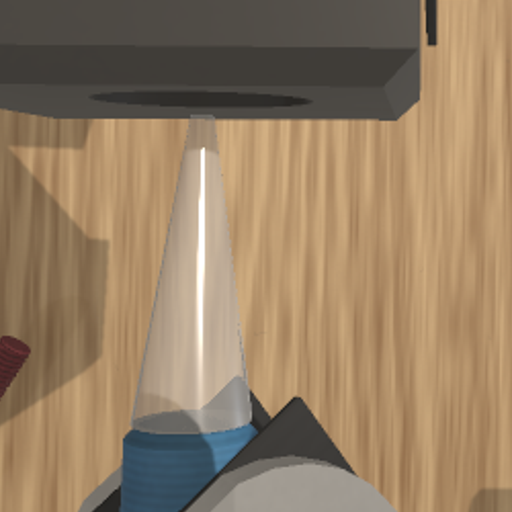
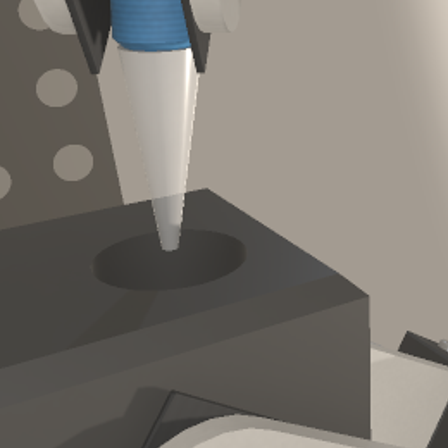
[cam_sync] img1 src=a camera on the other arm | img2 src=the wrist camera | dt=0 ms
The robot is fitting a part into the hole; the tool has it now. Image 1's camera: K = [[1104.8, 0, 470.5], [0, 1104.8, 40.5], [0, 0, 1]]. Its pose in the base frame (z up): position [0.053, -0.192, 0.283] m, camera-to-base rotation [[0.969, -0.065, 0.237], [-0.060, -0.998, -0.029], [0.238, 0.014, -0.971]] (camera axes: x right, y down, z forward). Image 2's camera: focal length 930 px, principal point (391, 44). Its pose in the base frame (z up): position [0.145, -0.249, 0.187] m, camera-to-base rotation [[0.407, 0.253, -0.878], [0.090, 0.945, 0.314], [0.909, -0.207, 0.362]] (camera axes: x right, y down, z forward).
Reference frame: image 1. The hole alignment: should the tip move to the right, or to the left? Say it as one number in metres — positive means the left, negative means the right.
0.000
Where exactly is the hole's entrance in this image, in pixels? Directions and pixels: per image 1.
(203, 100)
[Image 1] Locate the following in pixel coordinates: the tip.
(202, 115)
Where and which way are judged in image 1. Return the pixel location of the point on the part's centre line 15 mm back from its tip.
(195, 319)
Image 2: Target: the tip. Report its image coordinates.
(170, 247)
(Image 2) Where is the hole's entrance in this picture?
(170, 257)
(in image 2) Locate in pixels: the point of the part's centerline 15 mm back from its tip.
(163, 112)
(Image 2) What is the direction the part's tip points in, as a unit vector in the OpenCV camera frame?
[0.00, 0.98, 0.17]
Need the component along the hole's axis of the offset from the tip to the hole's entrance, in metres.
0.001 m
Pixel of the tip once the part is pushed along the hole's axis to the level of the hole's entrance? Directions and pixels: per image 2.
(170, 257)
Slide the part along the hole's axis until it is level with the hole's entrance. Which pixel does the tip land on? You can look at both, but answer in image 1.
(203, 100)
